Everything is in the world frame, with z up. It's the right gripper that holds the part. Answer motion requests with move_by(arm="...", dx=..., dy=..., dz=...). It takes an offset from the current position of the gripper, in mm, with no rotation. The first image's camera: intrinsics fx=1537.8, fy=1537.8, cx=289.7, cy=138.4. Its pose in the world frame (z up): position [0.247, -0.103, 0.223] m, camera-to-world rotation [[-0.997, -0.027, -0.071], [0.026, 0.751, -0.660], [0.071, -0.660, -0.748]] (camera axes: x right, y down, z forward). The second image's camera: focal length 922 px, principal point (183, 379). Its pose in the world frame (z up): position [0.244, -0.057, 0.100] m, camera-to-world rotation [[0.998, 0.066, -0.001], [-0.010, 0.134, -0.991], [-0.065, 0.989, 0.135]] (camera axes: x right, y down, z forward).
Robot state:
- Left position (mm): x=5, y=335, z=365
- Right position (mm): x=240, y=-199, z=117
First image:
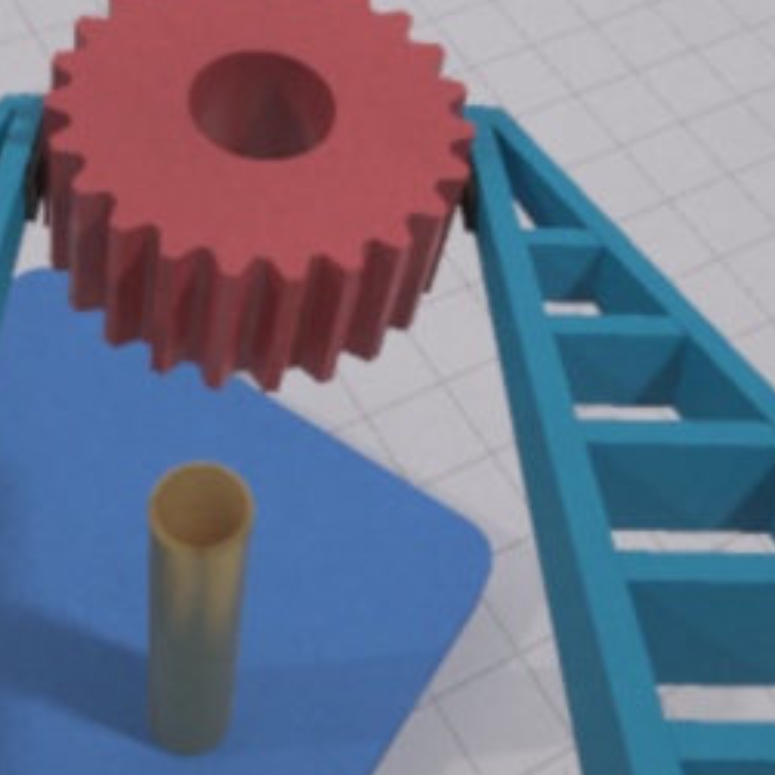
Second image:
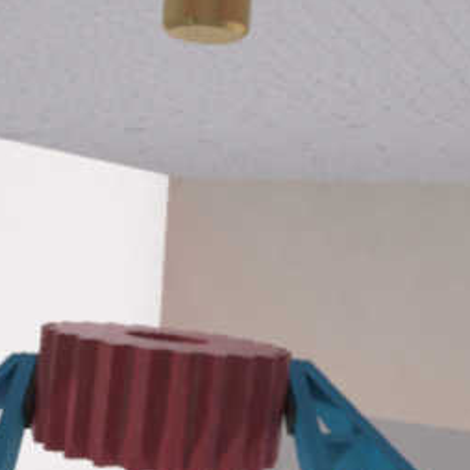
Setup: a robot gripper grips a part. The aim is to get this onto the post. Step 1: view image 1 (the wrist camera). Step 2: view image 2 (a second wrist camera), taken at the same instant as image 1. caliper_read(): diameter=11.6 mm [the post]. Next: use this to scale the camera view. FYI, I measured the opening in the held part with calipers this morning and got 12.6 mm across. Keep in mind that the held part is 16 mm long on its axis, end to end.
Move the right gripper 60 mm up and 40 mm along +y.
move_by(arm="right", dx=0, dy=40, dz=60)
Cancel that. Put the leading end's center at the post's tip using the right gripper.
move_by(arm="right", dx=3, dy=7, dz=-41)
